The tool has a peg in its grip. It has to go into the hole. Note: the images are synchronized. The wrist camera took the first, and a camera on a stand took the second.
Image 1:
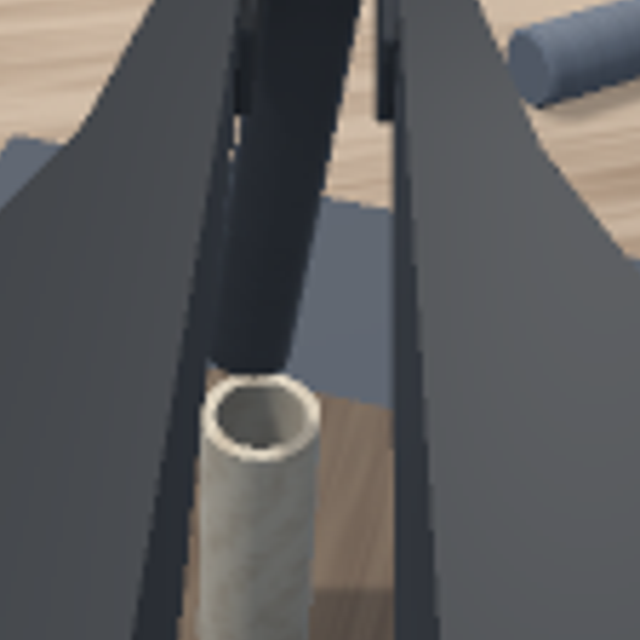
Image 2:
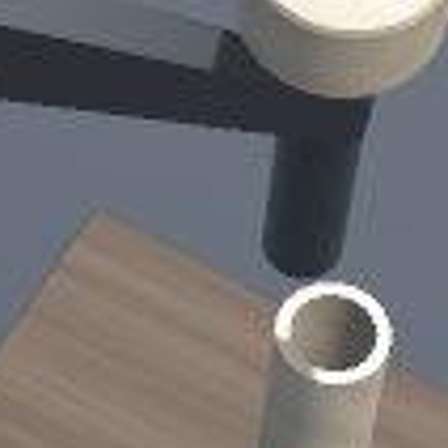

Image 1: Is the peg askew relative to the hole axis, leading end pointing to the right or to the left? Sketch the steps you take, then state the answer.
Leading end at [246, 347]
30 mm back along its center line: [297, 73]
If it were straight, that would be at [254, 71]
The difference has a component of 42.7 px to the right
At about 11.98 px/mm, that's 42.7 / 11.98 = 3.6 mm
Its top leans asin(3.6 / 30) = 7° that way, so its leading end points to the left
=> left
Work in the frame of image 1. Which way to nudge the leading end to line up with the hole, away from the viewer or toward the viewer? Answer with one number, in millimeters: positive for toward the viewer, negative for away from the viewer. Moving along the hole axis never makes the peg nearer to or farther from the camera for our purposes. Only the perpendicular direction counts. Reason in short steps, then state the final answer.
Image 1: leading end at [246, 347], hole at [261, 414]
Image 2: leading end at [302, 241], hole at [333, 332]
Let g be the gap along the axis, d the offset away from image 1's camera, and s the offset to the right in image 1
s ≈ -1.6 mm
In image 1 it looks 5.9 mm out along the axis: 0.72 g + 0.7 d = 5.9
In image 2 it looks -4.7 mm across the axis (right is positive): 1.0 d - 0.07 s = -4.7
Solving: g = 12.9 mm, d = -4.8 mm
=> -4.8
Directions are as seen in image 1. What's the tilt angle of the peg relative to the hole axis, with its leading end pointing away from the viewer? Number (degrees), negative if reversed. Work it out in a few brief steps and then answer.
If it were straight, the peg would be seen about 48° from end-on
It's seen about 49° from end-on
Its top leans 49 - 48 = 1° away from the viewer, so its leading end points toward the viewer
=> -1
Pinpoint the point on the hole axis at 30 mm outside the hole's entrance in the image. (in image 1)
[270, 166]
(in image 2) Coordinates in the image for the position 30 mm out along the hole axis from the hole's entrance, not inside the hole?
[361, 174]
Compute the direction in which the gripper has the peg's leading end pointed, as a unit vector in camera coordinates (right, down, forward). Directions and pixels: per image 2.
[-0.03, 0.45, 0.89]
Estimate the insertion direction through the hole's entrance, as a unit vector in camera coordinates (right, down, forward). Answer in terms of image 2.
[-0.05, 0.56, 0.83]
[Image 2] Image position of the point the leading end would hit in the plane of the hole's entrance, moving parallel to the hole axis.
[291, 308]
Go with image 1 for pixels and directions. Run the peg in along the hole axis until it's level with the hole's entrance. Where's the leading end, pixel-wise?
[243, 450]
